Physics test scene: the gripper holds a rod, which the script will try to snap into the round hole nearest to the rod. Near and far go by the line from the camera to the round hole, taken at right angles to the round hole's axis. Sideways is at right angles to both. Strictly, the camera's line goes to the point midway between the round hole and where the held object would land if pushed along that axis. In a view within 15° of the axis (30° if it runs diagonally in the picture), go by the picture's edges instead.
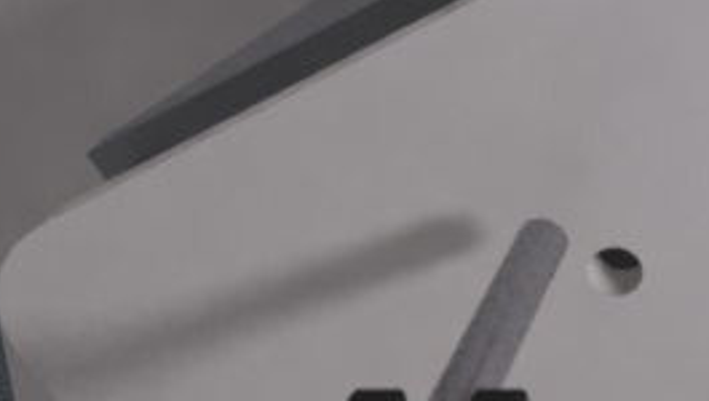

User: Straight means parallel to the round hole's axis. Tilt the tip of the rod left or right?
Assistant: Left
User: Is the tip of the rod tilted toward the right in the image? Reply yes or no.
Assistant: yes
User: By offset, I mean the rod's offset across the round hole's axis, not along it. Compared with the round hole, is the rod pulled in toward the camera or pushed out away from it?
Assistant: Pulled in
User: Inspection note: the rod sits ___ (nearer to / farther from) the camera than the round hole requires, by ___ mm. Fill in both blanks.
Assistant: Nearer to, 8 mm
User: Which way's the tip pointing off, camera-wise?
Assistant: Toward the camera.
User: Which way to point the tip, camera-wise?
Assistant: Away from the camera.
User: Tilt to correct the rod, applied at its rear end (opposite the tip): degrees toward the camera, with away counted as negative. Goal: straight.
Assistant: 10°
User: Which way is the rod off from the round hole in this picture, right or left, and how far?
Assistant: Left, 10 mm
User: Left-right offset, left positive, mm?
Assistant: 10 mm
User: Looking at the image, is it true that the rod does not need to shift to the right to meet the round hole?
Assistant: No
